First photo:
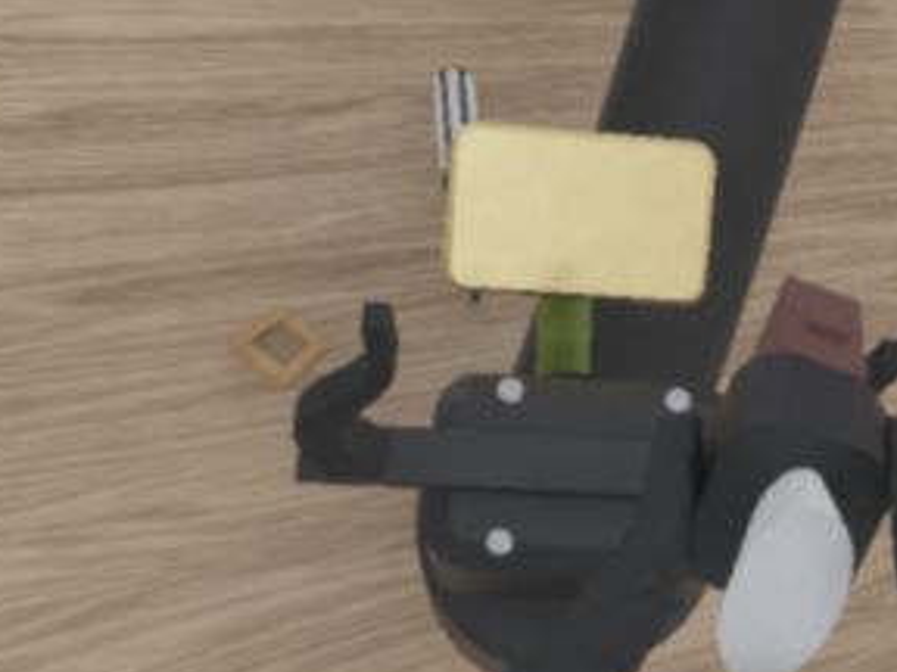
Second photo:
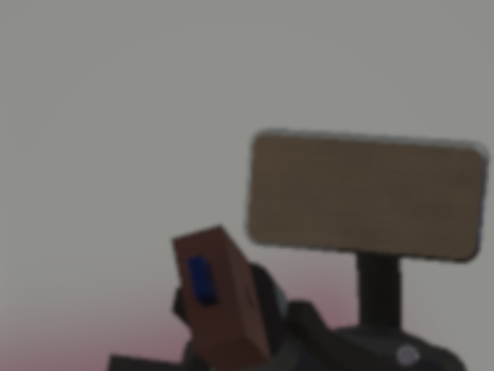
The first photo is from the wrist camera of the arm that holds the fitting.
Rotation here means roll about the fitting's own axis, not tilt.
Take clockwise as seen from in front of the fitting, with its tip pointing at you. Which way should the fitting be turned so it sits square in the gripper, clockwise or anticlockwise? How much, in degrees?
22 deg clockwise

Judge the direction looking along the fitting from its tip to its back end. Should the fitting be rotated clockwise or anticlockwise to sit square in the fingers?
Clockwise

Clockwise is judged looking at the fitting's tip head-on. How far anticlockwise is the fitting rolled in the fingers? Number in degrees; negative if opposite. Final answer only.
22

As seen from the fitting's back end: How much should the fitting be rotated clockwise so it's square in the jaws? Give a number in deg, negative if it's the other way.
-22
